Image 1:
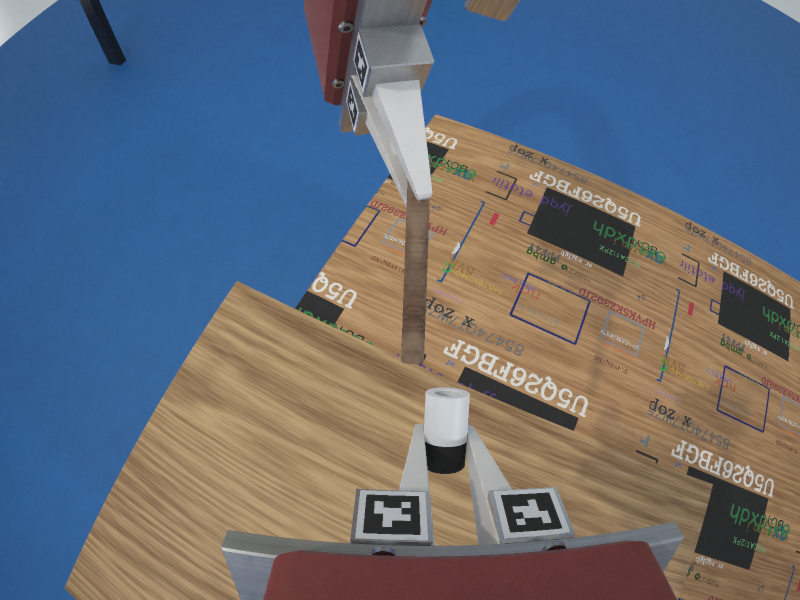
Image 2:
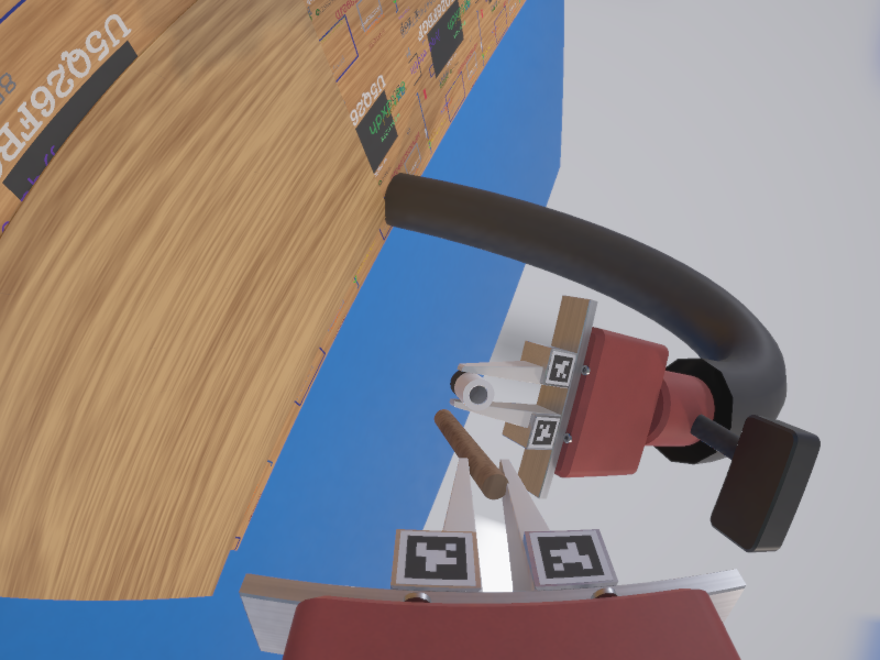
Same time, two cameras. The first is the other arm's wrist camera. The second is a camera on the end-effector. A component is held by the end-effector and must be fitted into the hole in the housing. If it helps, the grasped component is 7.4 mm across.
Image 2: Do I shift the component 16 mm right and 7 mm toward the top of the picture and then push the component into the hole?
Yes. It's already straight, so go ahead.
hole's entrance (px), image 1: [447, 392]
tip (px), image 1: [412, 361]
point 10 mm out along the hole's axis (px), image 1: [449, 360]
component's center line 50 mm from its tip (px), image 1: [418, 207]
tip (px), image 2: [443, 418]
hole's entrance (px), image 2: [478, 395]
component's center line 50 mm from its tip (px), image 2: [478, 464]
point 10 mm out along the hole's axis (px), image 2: [485, 400]
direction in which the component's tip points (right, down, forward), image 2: [-0.22, -0.09, 0.97]
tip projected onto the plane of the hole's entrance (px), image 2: [440, 413]
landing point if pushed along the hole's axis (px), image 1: [411, 381]
